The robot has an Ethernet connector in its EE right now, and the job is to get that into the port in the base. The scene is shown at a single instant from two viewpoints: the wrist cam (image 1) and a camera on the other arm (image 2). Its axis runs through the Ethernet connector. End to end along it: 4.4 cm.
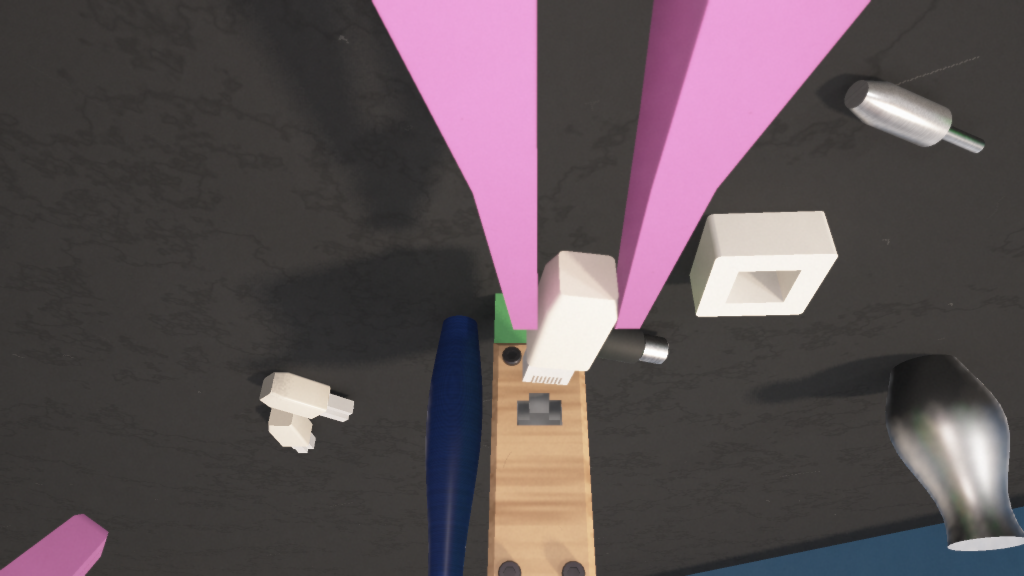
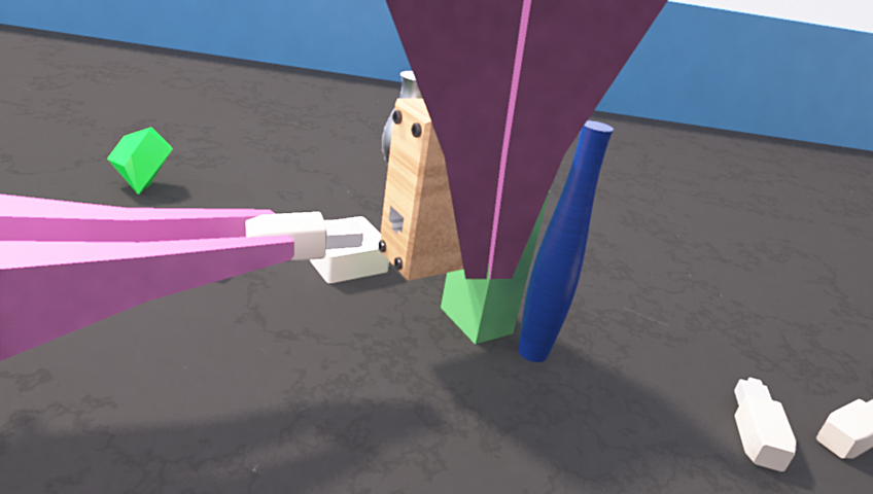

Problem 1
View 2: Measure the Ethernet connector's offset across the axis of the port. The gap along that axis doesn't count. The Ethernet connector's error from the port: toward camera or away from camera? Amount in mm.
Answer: Away from camera, 3.7 mm.

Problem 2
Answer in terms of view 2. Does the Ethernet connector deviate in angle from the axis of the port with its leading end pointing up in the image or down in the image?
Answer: Down

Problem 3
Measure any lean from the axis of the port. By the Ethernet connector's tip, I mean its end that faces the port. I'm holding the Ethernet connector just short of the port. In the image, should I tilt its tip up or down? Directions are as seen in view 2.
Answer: Up

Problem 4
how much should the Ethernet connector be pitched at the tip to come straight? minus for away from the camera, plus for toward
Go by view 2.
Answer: -11°

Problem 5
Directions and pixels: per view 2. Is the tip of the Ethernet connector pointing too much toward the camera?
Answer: Yes
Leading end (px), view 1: [544, 372]
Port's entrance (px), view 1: [539, 412]
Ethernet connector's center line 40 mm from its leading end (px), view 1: [583, 285]
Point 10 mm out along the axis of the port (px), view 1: [539, 398]
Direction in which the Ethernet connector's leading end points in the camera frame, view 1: [-0.16, 0.56, 0.81]
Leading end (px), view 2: [360, 232]
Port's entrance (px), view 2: [396, 219]
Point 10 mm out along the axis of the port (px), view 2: [374, 221]
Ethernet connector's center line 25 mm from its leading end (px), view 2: [297, 237]
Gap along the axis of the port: 15.3 mm
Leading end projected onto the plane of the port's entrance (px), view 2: [393, 228]
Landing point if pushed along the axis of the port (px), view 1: [544, 395]
